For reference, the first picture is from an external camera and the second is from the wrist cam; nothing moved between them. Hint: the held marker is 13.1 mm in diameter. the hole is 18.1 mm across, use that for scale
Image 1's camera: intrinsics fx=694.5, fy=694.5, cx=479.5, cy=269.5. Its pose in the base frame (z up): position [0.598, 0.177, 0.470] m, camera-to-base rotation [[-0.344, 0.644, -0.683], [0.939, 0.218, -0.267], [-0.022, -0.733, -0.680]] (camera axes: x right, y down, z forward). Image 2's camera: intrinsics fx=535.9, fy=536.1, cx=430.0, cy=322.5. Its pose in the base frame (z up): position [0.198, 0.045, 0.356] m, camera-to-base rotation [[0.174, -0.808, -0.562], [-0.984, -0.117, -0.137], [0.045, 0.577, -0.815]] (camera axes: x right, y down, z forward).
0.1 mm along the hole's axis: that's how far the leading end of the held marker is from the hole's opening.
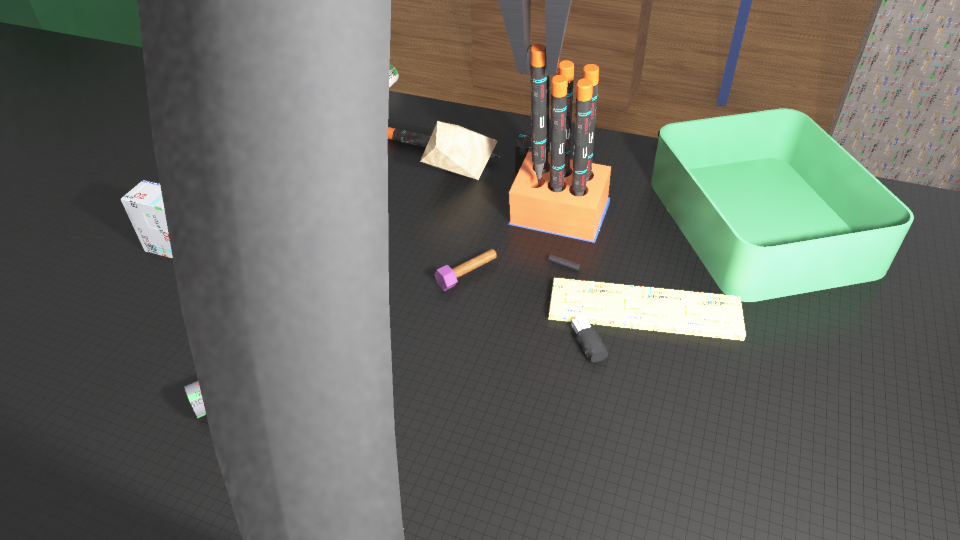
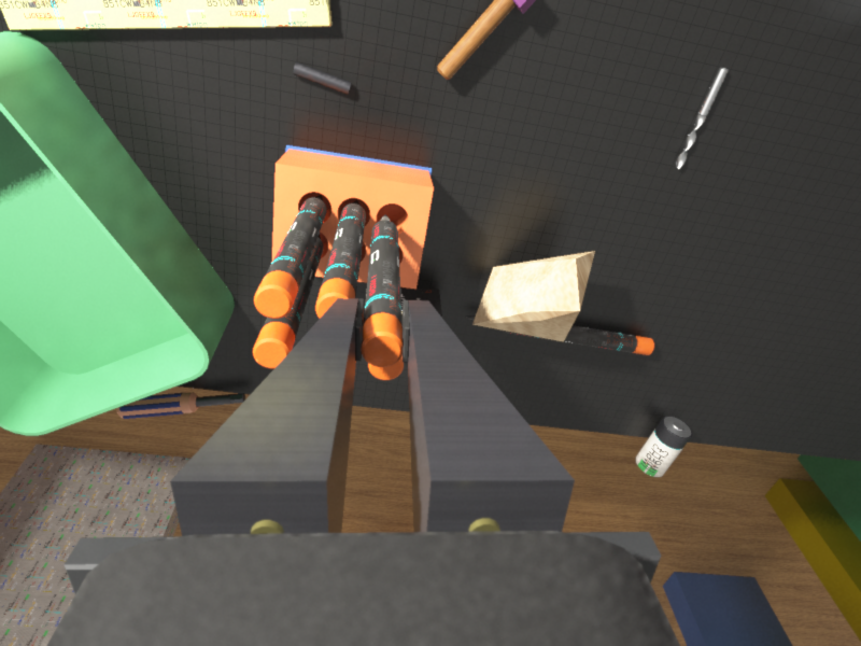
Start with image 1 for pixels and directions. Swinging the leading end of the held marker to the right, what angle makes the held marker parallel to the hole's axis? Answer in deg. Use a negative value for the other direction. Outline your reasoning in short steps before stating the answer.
Leading end at [539, 183]
50 mm back along its center line: [538, 142]
If it were straight, that would be at [538, 142]
The difference has a component of 0.0 px to the left
At about 1.12 px/mm, that's 0.0 / 1.12 = 0.0 mm
Its rear end leans asin(0.0 / 50) = 0° that way
Final answer: 0
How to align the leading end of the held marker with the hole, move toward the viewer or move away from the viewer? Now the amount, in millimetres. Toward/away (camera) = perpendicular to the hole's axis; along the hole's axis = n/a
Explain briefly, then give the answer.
Image 1: leading end at [539, 183], hole at [535, 181]
Image 2: leading end at [385, 215], hole at [392, 219]
Let g be the gap along the axis, d the offset away from image 1's camera, and s the offset to the right in image 1
s ≈ 3.4 mm
In image 1 it looks -1.7 mm out along the axis: 0.73 g + 0.68 d = -1.7
In image 2 it looks -2.1 mm out along the axis: 0.29 g + 0.95 d + 0.14 s = -2.1
Solving: g = 0.3 mm, d = -2.8 mm
Final answer: away, 2.8 mm
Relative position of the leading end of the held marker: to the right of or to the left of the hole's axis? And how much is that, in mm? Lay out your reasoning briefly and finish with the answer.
Leading end at [539, 183], hole at [535, 181]
Gap along the axis ≈ 0.1 mm
Pushed straight in, it lands at [539, 183]
Its miss has a component of 3.6 px to the right
Scale that way ≈ 1.05 px/mm
Offset = 3.6 / 1.05 = 3.4 mm
Final answer: right, 3.4 mm
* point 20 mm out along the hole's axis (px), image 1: [535, 165]
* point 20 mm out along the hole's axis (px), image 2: [392, 230]
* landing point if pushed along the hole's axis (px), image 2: [385, 215]
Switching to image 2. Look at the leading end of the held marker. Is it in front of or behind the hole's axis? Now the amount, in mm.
in front, 2.1 mm
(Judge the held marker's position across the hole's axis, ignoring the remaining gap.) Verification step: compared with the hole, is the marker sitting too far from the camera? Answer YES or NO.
NO
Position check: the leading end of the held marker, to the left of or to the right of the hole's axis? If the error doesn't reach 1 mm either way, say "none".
left
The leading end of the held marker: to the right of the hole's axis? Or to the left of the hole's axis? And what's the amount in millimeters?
left, 3.8 mm
